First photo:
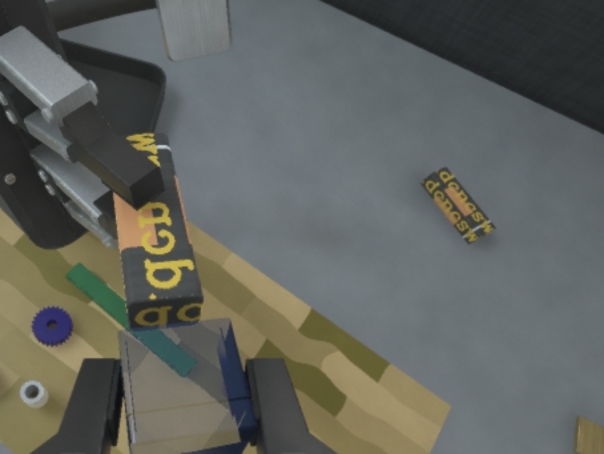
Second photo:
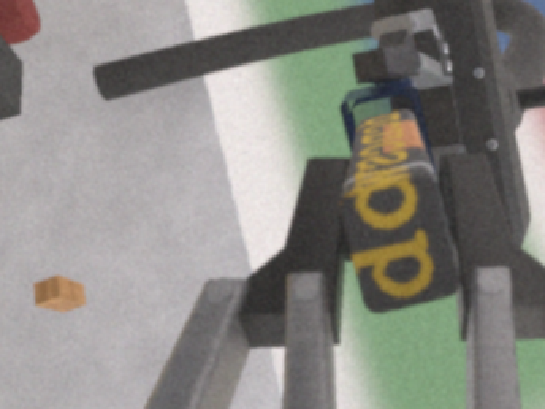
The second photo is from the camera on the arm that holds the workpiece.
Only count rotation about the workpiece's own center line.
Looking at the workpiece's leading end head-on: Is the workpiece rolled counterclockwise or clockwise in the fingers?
clockwise

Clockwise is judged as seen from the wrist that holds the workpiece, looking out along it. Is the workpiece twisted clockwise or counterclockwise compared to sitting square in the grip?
counterclockwise

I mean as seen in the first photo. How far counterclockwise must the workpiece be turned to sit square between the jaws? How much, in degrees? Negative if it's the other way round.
11.9
